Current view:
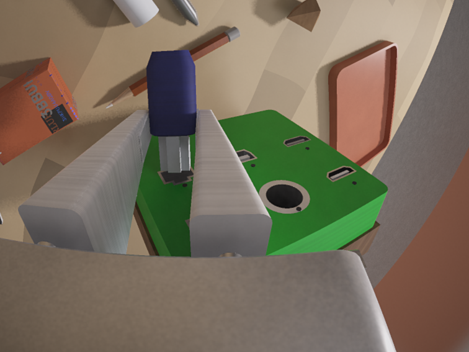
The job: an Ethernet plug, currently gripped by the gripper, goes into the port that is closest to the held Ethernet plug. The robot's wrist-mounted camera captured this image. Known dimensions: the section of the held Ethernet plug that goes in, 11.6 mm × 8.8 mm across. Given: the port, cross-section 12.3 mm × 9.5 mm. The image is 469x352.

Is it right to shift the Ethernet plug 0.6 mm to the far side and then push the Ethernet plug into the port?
No. That move goes the wrong way. Swing the Ethernet plug's tail end 14° to the near side, pivoting on its tip. Twist it 25° counterclockwise, as seen from its tail end. Move the Ethernet plug 0.6 mm to the near side. Then push it straight in.
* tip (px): (175, 168)
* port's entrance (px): (177, 173)
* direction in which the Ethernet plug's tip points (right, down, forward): [0.03, 0.97, 0.24]
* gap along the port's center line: 2.4 mm
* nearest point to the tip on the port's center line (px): (176, 169)
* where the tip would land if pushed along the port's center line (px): (176, 172)
